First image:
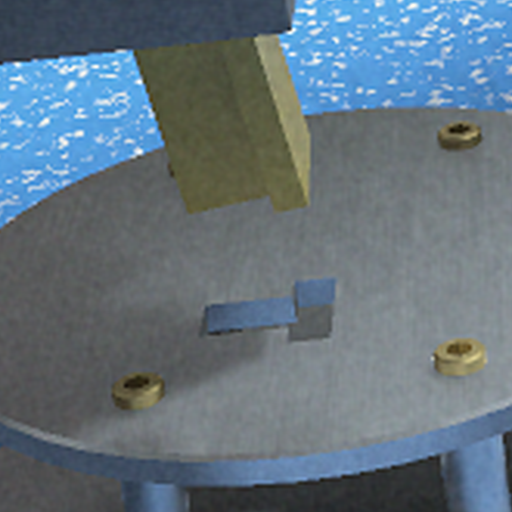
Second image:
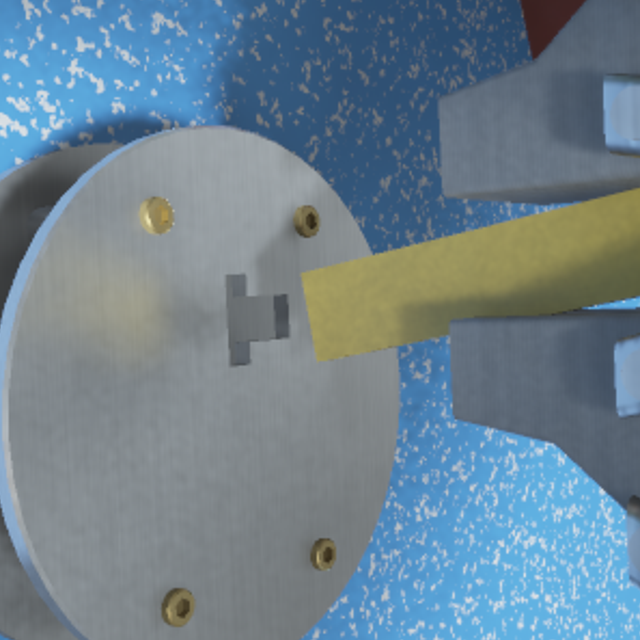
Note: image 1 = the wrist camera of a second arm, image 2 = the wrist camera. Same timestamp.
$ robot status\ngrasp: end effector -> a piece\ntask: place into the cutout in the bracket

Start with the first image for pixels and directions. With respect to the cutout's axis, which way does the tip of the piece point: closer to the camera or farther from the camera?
Farther
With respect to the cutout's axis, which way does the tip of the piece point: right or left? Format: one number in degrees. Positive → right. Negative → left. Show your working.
Tip at [249, 184]
10 mm back along its center line: [215, 81]
If it were straight, that would be at [232, 69]
The difference has a component of 18.8 px left
At about 12.64 px/mm, that's 18.8 / 12.64 = 1.5 mm
Its back end leans asin(1.5 / 10) = 9° that way, so its tip points right
=> 9
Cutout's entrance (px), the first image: [267, 313]
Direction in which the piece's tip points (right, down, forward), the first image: [0.24, 0.89, 0.39]
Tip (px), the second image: [332, 315]
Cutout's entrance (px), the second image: [259, 318]
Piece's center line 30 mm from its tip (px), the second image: [577, 260]
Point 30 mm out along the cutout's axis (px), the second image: [470, 311]
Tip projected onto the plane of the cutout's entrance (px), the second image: [258, 318]
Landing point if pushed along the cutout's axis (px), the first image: [268, 313]
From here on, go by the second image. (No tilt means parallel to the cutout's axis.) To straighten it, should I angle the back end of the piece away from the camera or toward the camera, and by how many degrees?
Toward the camera, 7 degrees
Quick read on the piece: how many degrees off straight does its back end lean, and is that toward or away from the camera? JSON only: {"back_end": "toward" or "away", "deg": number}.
{"back_end": "away", "deg": 7}
